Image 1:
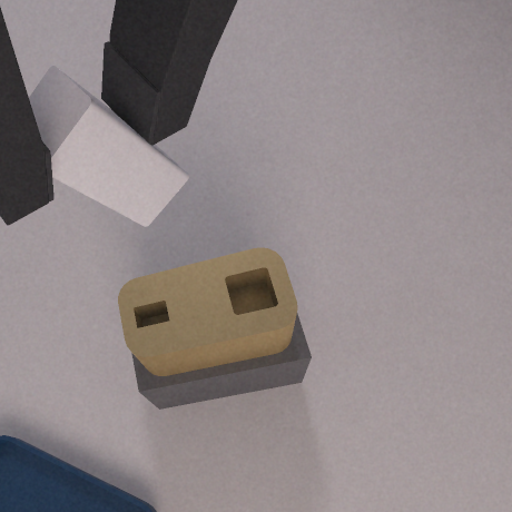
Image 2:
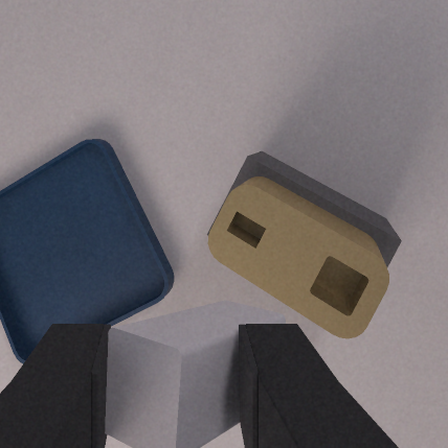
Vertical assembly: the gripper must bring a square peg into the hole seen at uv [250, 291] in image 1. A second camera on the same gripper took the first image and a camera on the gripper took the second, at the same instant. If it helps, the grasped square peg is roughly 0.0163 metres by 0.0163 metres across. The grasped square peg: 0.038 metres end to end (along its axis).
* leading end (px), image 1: (149, 184)
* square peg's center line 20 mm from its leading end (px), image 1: (101, 152)
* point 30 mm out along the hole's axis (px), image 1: (249, 260)
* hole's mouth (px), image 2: (338, 285)
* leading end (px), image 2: (250, 345)
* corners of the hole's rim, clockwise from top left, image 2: (328, 254), (370, 279), (349, 317), (308, 292)
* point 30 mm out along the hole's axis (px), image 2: (341, 313)
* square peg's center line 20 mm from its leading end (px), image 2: (199, 366)
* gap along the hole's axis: 91 mm
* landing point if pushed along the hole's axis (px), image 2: (284, 250)
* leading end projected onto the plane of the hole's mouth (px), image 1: (190, 302)
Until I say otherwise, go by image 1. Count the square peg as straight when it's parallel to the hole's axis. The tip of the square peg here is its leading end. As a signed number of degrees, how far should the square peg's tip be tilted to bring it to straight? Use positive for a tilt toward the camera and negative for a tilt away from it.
+4°
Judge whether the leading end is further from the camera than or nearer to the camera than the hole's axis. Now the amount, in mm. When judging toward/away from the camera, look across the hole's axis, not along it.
1 mm nearer
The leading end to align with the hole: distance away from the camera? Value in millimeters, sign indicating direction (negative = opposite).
1
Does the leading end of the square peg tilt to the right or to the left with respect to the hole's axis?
right
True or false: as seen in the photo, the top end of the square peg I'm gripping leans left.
True
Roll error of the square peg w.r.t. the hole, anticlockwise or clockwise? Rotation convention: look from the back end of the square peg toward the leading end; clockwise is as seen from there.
anticlockwise
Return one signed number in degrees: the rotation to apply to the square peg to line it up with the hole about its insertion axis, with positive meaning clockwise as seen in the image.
27
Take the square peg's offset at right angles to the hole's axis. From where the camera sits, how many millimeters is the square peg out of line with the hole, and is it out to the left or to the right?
24 mm, to the left
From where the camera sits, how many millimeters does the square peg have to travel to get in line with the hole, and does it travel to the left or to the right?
24 mm, to the right
